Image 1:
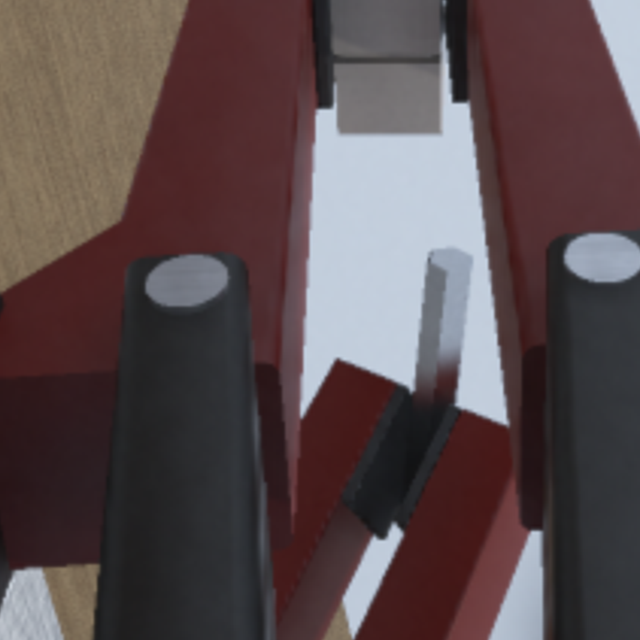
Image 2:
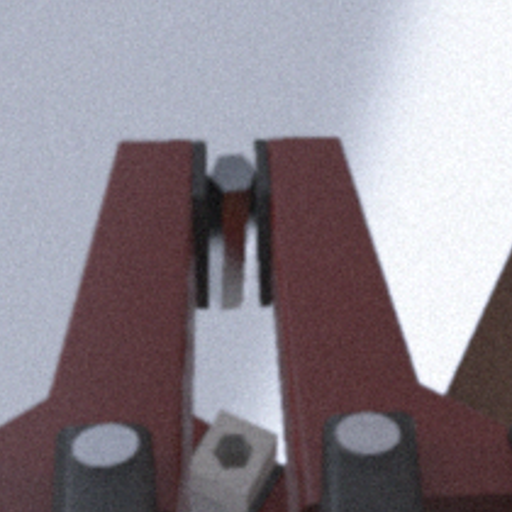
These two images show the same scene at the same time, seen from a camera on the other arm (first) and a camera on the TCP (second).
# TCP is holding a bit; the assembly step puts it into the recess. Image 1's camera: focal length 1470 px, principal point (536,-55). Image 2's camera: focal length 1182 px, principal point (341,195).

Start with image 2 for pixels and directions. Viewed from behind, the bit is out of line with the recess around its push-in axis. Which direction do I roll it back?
Clockwise

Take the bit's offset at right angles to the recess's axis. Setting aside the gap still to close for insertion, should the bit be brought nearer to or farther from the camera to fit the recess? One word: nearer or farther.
nearer

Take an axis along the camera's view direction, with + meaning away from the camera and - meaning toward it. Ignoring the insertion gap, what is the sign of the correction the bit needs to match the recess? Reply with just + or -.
-

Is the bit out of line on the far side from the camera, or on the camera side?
On the far side from the camera, 11 mm.

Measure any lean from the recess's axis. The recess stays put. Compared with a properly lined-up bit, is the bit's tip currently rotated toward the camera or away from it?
The tip is rotated 10° away from the camera.

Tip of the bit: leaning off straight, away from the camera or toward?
Away
